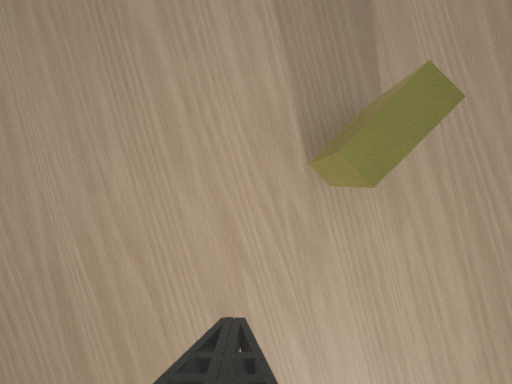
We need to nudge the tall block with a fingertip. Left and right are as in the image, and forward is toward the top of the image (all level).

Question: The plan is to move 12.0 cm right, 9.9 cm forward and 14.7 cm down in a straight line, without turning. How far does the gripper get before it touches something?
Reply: About 10.0 cm
